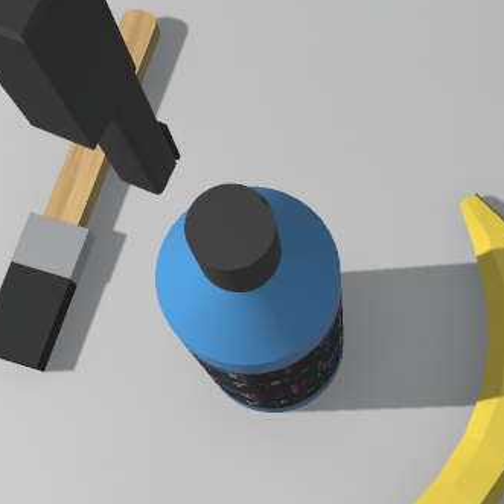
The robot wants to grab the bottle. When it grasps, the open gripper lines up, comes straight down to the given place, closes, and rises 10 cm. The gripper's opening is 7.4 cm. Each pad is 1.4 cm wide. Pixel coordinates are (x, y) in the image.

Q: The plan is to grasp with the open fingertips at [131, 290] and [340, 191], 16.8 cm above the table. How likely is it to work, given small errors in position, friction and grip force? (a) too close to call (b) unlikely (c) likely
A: c
